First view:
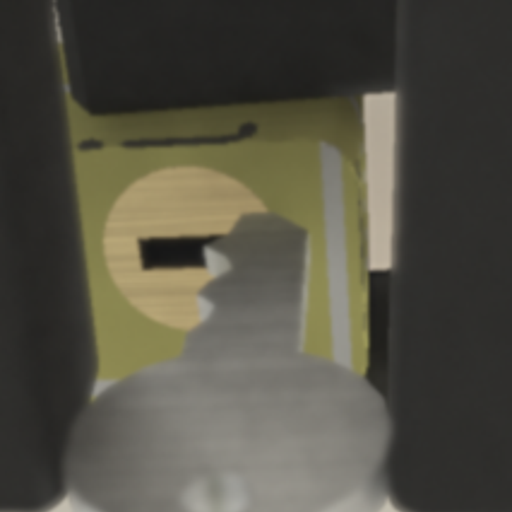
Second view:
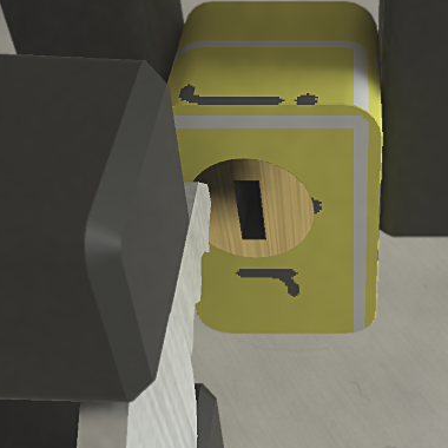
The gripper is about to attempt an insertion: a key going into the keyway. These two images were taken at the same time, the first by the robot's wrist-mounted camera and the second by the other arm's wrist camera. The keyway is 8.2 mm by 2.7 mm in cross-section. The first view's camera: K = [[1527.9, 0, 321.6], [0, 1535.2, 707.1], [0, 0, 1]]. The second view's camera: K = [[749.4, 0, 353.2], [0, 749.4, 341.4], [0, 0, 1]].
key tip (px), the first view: (258, 225)
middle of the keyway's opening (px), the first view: (192, 251)
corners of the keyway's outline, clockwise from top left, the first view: (136, 237), (244, 233), (248, 265), (141, 269)
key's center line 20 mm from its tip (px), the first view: (239, 379)
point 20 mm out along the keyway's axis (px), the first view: (165, 399)
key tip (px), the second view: (199, 193)
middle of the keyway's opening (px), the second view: (250, 210)
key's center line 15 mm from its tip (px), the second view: (175, 308)
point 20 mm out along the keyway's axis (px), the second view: (230, 358)
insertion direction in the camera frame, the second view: [0.00, -0.77, 0.64]
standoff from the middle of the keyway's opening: 4.2 mm
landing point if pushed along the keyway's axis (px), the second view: (204, 167)
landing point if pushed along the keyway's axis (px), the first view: (262, 198)

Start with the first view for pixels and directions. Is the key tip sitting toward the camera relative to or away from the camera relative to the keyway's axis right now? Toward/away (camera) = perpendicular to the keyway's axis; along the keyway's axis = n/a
toward

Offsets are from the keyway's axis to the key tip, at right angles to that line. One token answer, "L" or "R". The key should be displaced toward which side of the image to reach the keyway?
L

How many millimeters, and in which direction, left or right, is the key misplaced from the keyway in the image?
4.5 mm, right
